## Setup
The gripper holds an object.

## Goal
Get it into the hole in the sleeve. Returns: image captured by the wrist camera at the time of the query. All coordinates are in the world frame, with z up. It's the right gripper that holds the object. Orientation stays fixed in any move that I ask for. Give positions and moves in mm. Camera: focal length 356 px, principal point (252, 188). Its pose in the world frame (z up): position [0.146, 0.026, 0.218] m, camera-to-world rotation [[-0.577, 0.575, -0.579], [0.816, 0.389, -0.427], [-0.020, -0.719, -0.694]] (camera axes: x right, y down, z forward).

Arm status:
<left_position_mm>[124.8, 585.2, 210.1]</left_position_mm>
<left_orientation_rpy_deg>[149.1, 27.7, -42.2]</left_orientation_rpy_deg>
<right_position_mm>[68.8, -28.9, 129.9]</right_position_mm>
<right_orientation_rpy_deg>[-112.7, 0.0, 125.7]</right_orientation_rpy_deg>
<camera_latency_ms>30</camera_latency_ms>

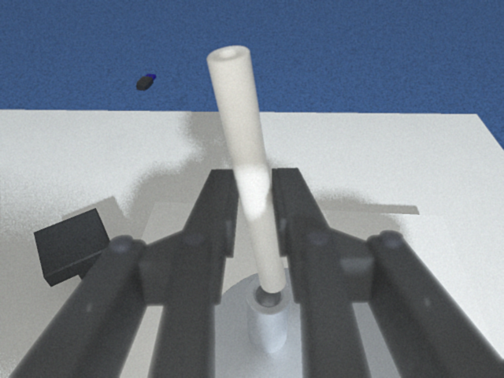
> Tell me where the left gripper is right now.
[124.8, 585.2, 210.1]

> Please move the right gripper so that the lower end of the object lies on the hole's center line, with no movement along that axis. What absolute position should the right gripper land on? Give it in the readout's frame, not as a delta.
[70.9, -30.0, 129.9]
